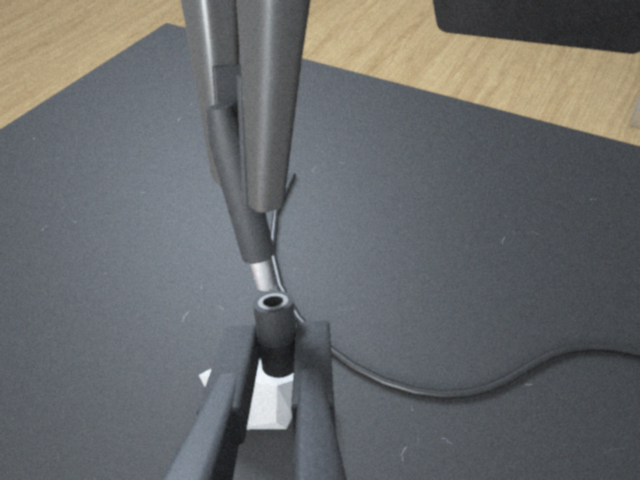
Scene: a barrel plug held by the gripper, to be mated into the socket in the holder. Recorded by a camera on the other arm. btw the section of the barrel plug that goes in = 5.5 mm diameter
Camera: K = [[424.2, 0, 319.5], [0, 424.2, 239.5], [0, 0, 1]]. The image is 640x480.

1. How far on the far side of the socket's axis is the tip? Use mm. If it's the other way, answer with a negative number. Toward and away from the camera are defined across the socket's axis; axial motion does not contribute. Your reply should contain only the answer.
-1
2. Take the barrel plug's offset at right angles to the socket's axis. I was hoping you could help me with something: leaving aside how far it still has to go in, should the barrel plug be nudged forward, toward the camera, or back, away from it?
back
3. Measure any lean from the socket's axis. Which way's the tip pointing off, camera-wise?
Away from the camera.
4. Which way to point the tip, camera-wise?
Toward the camera.
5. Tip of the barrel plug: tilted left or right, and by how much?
Right by 6.0°
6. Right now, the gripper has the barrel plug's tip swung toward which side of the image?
Right
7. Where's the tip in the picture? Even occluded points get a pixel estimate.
(266,286)
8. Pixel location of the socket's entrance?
(273,301)
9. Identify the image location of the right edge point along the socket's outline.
(283,299)
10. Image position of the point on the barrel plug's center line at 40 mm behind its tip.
(231,150)
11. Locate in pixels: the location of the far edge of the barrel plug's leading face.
(266,282)
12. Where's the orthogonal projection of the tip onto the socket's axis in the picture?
(270,283)
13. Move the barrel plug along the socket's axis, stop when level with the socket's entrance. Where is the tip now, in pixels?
(269,304)
